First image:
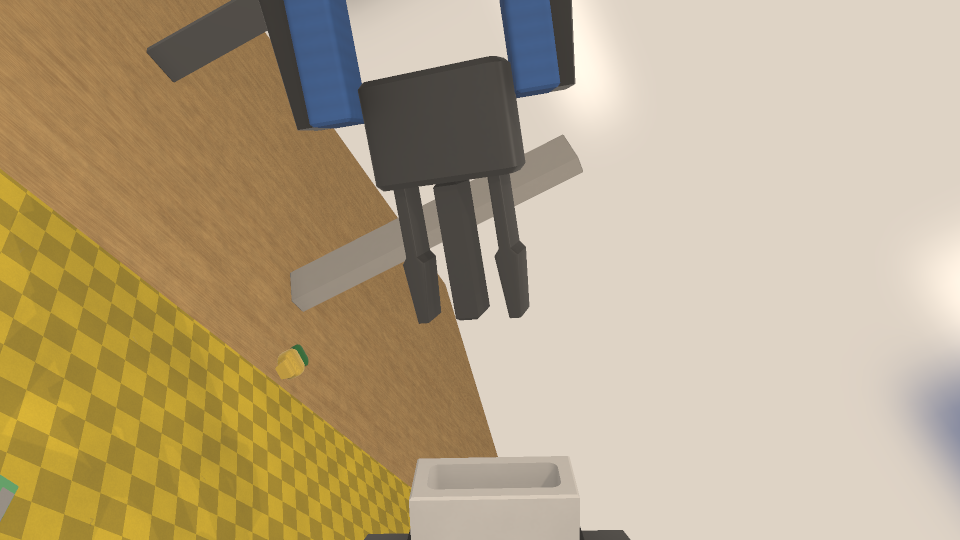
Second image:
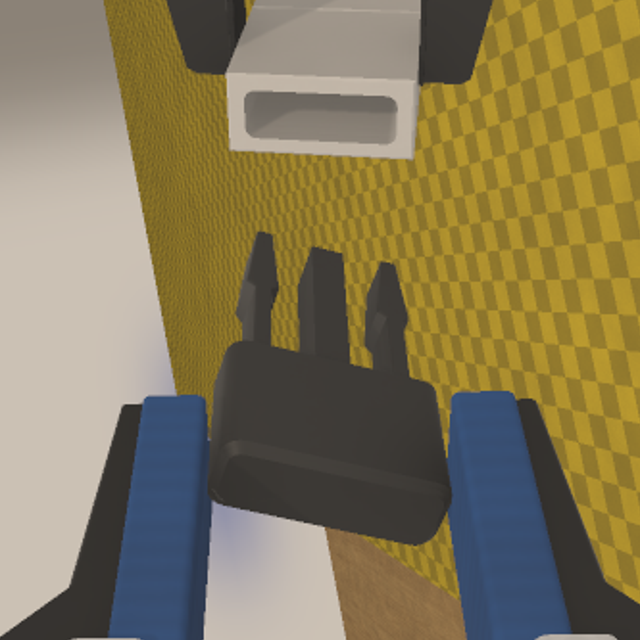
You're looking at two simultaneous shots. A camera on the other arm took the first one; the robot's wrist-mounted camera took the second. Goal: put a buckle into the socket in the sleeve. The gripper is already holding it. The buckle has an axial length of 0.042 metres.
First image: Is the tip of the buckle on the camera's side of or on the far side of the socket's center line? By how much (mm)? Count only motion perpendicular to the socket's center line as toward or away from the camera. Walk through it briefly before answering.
The first image: leading end at (473, 315), socket at (493, 475)
The second image: leading end at (320, 266), socket at (320, 117)
Let g be the gap along the axis, d the offset away from the first image's camera, and s the offset to the right in the first image
s ≈ -2.8 mm
In the first image it looks 26.9 mm out along the axis: 0.86 g + 0.51 d + 0.01 s = 26.9
In the second image it looks 19.2 mm out along the axis: 0.48 g + 0.86 d + 0.2 s = 19.2
Solving: g = 26.4 mm, d = 8.2 mm
=> far side, 8.2 mm

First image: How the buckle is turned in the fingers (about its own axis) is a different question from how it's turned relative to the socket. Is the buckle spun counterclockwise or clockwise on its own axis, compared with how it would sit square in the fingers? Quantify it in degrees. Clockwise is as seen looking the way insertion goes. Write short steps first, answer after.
Across its leading end, its midline runs from (424, 318) to (525, 311)
Square in the fingers, that would run from (420, 323) to (527, 306)
So it's rolled about 18° clockwise
=> clockwise, 18°

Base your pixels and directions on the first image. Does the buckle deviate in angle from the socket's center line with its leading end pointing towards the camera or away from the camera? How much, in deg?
towards, 1°

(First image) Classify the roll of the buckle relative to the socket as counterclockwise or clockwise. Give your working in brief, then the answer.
Across its leading end, its midline runs from (424, 318) to (525, 311)
Matched to the socket, that would run from (420, 323) to (527, 306)
So it's rolled about 18° clockwise
=> clockwise

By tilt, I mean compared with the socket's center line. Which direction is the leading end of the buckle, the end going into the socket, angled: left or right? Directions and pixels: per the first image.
right

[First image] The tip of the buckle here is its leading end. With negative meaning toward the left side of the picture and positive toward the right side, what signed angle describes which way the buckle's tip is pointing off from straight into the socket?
+8°
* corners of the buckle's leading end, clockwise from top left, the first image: (417, 323), (431, 312), (530, 306), (520, 317)
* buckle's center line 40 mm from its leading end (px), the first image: (434, 81)
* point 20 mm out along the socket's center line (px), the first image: (491, 365)
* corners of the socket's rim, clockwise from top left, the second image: (243, 90), (397, 96), (396, 145), (245, 137)
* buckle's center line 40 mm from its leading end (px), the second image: (329, 489)
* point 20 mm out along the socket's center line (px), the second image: (303, 187)
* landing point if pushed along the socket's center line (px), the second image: (339, 167)
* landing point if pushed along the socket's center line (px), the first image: (477, 451)
